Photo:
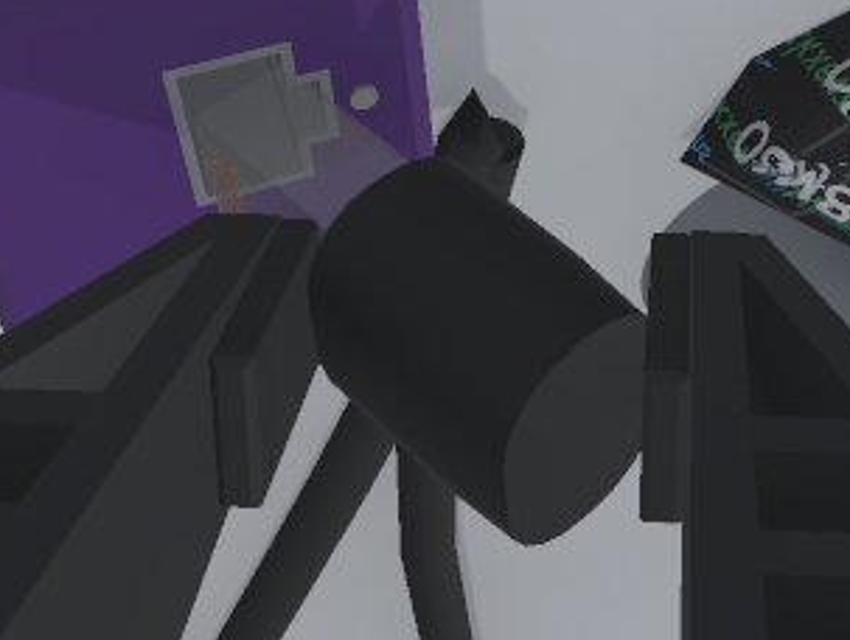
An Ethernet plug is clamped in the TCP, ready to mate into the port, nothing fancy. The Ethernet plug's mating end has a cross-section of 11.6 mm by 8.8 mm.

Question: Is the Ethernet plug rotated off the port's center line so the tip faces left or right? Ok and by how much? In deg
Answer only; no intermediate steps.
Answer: left, 25 deg
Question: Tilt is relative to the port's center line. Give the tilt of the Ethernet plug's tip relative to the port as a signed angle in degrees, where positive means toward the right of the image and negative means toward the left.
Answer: -25°
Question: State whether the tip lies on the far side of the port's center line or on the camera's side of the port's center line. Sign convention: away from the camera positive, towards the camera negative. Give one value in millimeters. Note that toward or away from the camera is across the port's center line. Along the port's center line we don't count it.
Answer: 0.0
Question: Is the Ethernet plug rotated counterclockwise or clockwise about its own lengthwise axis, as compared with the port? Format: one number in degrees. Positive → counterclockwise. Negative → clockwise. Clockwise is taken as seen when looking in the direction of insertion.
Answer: 0
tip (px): (249, 150)
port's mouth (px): (242, 126)
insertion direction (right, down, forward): [-0.38, -0.65, 0.66]
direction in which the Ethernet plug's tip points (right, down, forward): [-0.73, -0.47, 0.50]
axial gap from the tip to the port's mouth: 2.4 mm
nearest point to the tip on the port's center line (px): (249, 150)
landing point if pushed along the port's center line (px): (242, 126)
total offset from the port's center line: 0.0 mm
